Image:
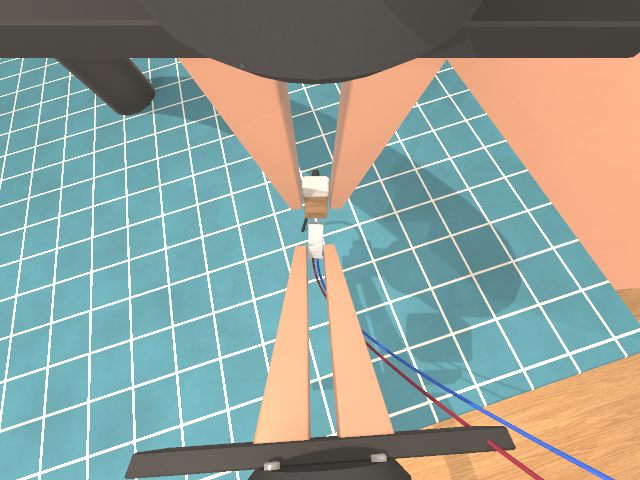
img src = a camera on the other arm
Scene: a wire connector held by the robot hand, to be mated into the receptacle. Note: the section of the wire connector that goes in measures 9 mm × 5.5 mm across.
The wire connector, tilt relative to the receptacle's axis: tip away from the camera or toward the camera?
Toward
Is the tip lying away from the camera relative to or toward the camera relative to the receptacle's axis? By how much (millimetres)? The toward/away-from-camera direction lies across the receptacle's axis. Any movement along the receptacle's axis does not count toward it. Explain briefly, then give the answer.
Tip at [316, 222], receptacle at [316, 215]
Gap along the axis ≈ 3.4 mm
Pushed straight in, it lands at [316, 217]
Its miss has a component of 1.8 px away from the camera
Scale that way ≈ 0.52 px/mm
Offset = 1.8 / 0.52 = 3.5 mm
=> 3.5 mm away
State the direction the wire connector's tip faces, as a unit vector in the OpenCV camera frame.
[0.03, -0.92, -0.38]
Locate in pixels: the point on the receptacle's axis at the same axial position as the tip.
[316, 221]
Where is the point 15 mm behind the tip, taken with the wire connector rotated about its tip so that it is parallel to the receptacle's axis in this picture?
[316, 246]
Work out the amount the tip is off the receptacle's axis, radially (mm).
3.4
